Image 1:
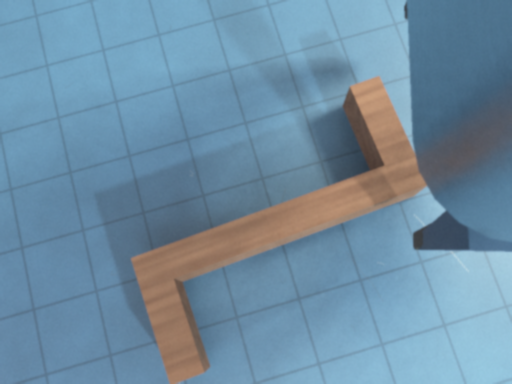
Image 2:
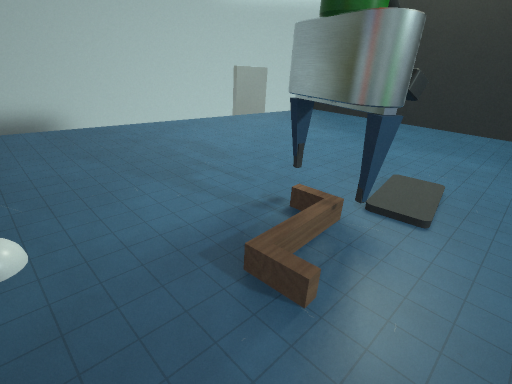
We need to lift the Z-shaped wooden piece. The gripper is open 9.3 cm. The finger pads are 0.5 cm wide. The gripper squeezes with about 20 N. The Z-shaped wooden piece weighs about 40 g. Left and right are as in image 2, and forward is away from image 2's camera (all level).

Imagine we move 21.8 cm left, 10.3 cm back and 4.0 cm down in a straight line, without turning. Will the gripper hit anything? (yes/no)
yes
